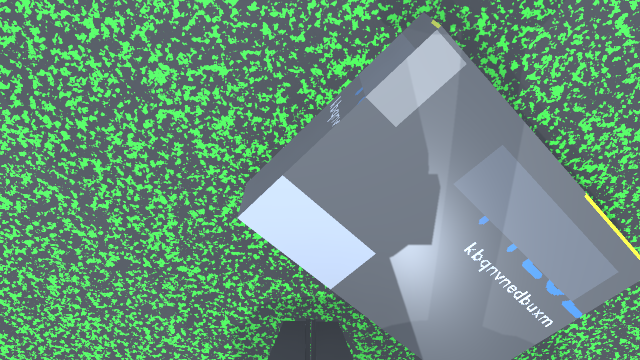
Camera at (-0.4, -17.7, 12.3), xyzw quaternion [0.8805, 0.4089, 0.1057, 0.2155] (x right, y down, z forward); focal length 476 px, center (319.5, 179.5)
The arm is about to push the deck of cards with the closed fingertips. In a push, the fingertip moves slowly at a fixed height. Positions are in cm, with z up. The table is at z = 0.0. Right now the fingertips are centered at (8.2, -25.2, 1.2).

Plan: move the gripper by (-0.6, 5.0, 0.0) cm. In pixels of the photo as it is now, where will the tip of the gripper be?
(431, 238)

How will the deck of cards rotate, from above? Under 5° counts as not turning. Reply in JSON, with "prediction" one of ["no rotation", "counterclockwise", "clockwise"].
{"prediction": "no rotation"}
